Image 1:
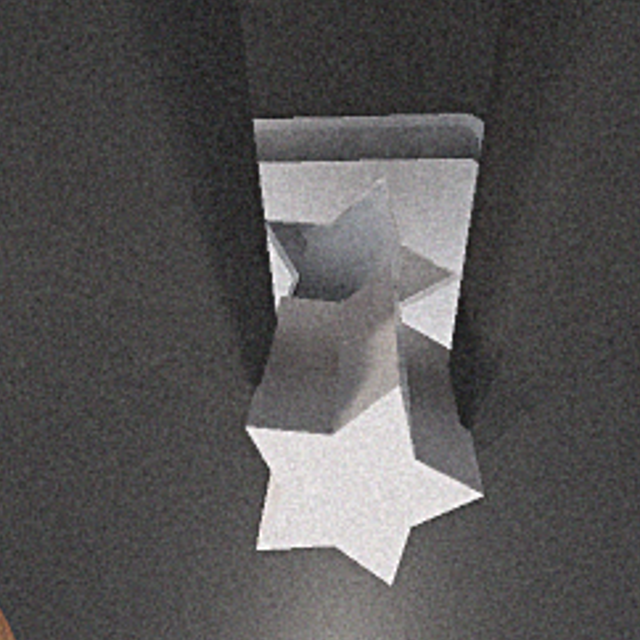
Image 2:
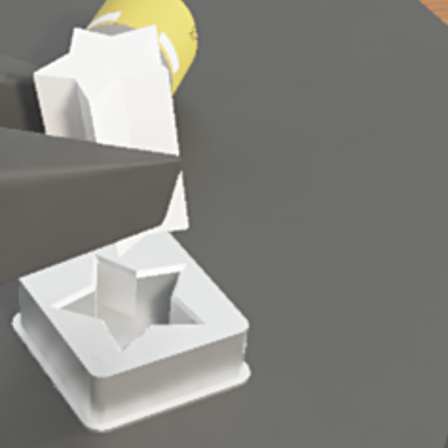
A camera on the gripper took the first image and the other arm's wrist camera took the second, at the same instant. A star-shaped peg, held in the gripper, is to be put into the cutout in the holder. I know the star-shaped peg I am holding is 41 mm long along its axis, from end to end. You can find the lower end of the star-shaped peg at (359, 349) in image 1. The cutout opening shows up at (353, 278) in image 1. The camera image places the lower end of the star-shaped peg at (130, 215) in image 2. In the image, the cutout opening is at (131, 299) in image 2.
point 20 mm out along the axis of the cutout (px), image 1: (345, 337)
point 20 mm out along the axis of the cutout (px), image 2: (134, 233)
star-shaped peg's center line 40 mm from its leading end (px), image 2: (104, 64)
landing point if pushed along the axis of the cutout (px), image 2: (127, 292)
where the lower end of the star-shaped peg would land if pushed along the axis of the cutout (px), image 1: (366, 278)
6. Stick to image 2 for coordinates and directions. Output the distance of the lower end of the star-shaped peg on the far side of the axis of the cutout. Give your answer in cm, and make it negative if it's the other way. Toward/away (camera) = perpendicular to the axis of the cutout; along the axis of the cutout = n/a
0.24
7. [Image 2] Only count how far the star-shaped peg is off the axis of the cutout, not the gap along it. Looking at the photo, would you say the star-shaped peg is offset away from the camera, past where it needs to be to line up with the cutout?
Yes
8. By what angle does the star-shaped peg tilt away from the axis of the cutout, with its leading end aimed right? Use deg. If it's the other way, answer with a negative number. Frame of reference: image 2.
10
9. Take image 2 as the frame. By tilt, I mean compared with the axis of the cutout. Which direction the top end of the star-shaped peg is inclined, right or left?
It is inclined to the left.
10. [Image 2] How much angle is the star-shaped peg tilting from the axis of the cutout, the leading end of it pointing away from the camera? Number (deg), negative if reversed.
2
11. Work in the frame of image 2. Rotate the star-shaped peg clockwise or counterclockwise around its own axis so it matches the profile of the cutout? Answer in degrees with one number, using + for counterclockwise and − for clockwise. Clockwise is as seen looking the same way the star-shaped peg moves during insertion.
3
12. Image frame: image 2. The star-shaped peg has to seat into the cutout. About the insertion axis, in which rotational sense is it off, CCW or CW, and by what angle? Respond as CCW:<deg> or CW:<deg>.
CW:3
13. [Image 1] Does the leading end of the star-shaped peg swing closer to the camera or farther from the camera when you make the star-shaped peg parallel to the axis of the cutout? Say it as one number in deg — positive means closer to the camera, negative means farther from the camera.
10
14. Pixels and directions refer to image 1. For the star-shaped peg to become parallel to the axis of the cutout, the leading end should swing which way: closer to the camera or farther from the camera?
closer
